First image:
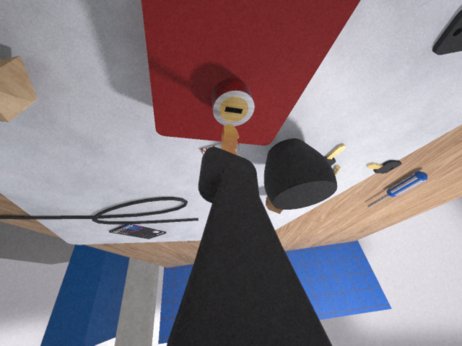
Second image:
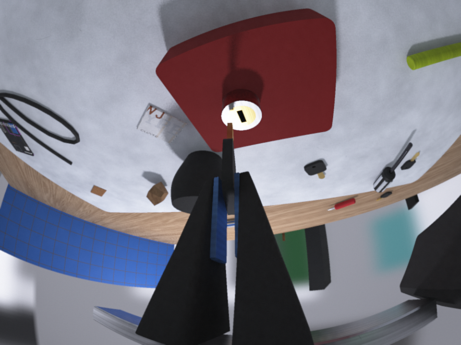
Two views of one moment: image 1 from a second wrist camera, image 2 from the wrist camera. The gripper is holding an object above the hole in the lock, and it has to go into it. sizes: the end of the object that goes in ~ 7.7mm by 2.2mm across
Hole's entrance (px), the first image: [233, 110]
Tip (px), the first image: [230, 126]
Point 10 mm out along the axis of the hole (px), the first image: [236, 124]
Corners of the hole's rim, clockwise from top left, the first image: [225, 106], [243, 108], [241, 113], [224, 111]
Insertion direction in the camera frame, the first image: [-0.12, -0.83, 0.55]
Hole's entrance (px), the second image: [241, 116]
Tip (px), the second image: [230, 125]
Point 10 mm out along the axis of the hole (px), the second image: [242, 131]
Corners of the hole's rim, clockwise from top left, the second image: [236, 111], [242, 109], [246, 121], [241, 122]
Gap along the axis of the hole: 5.0 mm
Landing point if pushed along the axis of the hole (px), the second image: [230, 118]
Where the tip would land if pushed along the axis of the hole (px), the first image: [229, 119]
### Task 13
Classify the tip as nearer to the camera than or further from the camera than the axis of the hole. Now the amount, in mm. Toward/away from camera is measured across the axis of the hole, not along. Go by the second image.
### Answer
1.0 mm further
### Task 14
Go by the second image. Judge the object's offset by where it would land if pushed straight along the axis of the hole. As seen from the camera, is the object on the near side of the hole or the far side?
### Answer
far
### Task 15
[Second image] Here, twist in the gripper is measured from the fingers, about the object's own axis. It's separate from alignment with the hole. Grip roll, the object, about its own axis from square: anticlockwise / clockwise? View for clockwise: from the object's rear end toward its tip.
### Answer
Clockwise
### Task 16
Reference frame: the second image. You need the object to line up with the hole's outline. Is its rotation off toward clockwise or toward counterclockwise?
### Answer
It's off toward clockwise.
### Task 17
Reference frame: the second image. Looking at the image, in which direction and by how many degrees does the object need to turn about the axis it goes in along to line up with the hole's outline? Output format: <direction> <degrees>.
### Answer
counterclockwise 15
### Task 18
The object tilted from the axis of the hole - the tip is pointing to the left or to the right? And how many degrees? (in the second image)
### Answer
0°
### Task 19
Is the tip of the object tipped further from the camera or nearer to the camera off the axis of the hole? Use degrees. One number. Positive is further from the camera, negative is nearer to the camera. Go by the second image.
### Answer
8
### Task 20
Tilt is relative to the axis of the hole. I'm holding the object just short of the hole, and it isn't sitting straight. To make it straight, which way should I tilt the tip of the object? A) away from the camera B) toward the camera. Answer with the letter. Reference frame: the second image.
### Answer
B
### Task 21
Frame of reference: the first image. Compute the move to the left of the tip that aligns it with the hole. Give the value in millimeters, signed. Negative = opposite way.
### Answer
-2.9
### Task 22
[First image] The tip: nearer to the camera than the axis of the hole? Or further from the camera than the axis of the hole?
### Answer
Further
